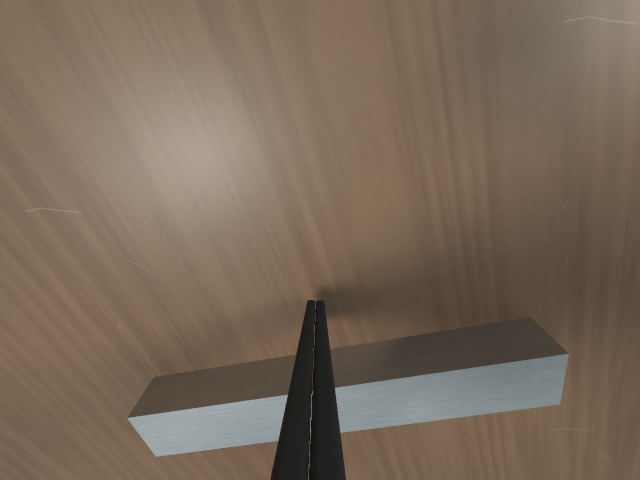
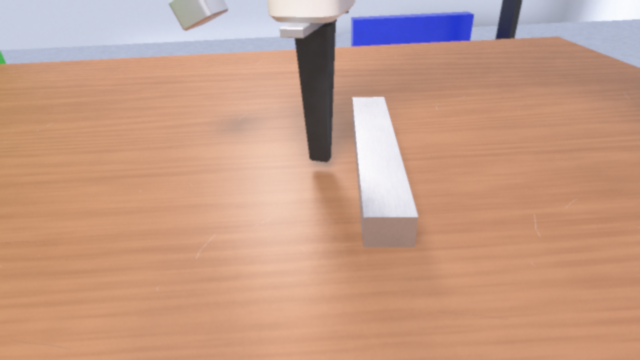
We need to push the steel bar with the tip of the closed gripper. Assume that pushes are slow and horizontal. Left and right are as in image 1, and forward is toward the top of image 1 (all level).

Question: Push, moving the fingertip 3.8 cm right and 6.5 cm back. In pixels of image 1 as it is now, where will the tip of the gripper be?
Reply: [381, 405]

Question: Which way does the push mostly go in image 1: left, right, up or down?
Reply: down

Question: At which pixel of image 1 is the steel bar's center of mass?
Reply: [336, 389]

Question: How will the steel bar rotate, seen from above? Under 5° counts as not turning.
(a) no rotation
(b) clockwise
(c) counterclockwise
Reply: b
